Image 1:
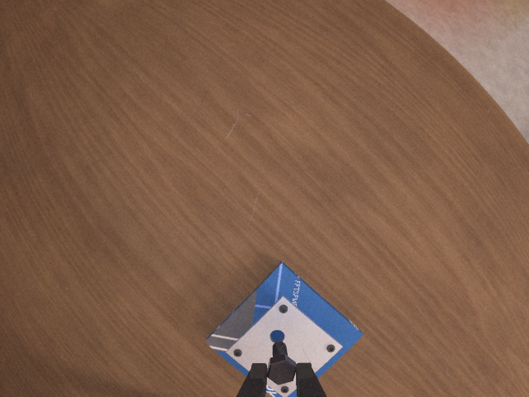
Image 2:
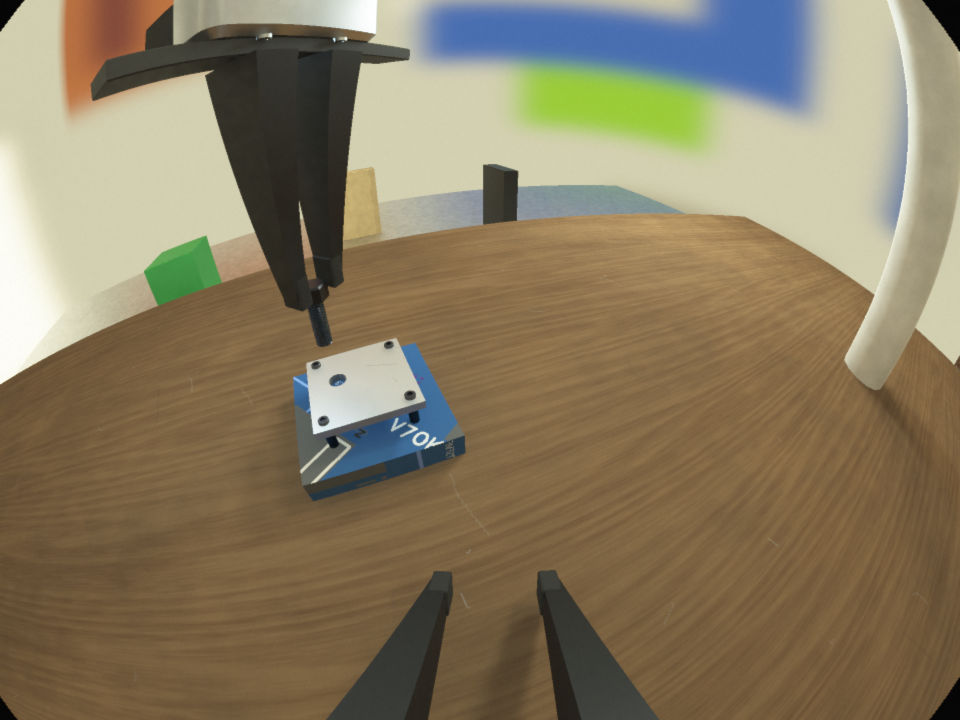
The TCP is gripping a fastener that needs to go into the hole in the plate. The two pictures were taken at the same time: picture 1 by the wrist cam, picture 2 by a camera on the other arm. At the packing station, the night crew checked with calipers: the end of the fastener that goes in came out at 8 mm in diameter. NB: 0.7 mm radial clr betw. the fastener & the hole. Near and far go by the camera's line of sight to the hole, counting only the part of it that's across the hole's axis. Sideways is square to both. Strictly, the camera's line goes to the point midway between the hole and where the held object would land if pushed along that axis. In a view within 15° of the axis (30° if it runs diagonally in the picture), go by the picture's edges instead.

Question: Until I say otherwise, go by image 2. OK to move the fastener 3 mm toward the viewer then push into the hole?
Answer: Yes. It's already straight, so go ahead.
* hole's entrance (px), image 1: [277, 336]
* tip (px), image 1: [279, 347]
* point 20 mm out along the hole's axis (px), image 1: [276, 349]
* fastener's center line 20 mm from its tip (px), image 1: [280, 363]
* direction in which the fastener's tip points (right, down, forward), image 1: [0.01, 0.09, 1.00]
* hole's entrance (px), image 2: [337, 380]
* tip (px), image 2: [324, 342]
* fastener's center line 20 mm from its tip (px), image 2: [315, 305]
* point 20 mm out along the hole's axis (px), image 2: [327, 348]
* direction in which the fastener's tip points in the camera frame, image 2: [0.00, 0.79, 0.61]
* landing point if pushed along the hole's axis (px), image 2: [335, 377]
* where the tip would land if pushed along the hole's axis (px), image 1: [279, 333]
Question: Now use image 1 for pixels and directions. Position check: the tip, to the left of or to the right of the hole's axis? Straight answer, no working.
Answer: right
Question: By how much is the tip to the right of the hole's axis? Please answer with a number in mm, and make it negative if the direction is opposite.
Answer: 1
